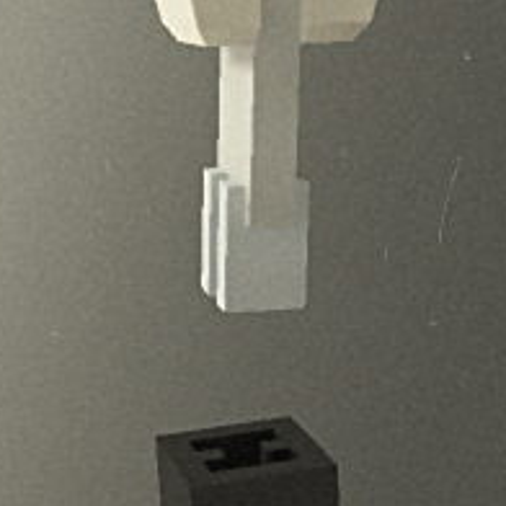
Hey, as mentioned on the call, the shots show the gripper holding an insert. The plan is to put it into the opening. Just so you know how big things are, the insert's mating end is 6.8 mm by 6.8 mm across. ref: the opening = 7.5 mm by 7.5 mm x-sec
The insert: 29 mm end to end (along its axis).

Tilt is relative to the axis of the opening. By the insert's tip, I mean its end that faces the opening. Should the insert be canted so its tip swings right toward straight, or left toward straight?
Right
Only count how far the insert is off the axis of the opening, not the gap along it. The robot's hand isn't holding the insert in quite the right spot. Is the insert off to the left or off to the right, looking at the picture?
It's off to the right.
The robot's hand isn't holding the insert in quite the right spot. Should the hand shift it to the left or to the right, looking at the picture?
It should shift it to the left.
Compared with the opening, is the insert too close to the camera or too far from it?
Too far
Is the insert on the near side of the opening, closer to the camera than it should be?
No
